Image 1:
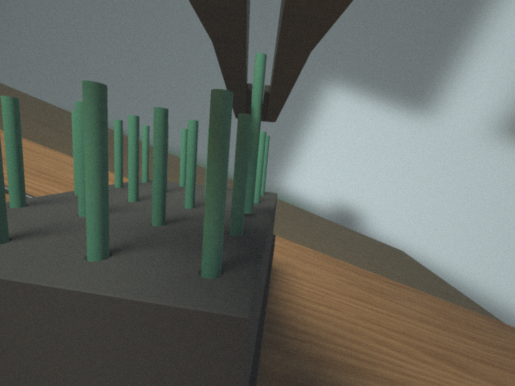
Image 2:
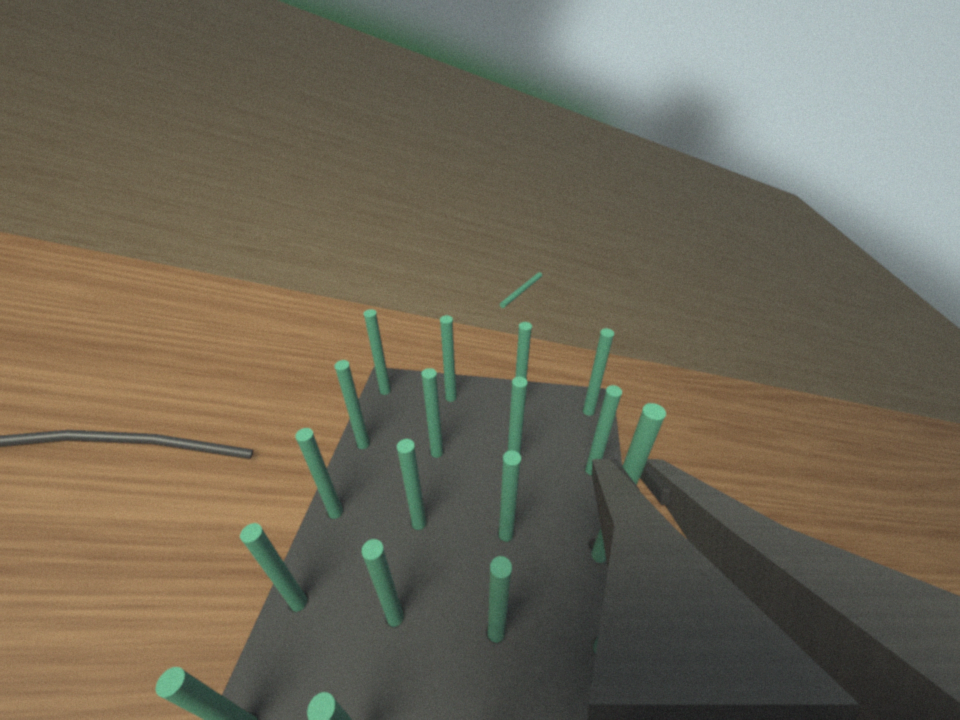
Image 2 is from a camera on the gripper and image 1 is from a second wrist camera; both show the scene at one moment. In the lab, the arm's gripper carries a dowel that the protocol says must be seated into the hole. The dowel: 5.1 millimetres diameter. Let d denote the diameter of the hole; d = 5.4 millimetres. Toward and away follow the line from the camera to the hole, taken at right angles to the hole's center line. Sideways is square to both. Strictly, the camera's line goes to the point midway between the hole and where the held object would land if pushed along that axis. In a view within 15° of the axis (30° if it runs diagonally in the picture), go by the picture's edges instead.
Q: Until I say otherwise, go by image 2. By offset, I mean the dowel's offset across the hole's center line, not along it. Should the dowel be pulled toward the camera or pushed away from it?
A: pushed
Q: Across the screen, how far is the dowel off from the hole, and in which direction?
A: 1.9 mm to the right
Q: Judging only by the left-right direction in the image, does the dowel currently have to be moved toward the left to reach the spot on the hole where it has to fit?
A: Yes
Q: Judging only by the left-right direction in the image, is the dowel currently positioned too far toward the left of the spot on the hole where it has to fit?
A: No
